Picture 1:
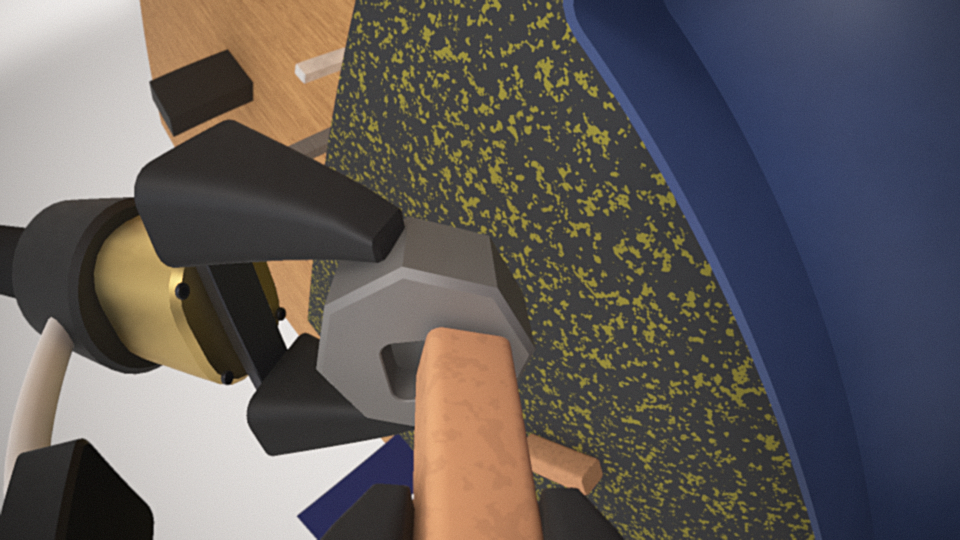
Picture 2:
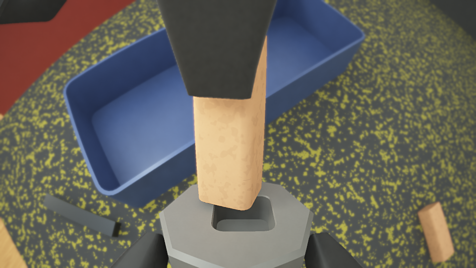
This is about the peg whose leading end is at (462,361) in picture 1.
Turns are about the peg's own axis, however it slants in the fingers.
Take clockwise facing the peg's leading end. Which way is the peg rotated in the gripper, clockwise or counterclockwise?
counterclockwise
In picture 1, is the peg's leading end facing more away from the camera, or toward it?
away
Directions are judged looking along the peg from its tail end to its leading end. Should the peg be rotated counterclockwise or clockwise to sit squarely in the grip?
counterclockwise
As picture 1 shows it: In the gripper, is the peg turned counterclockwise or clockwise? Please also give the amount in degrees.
clockwise, 14°
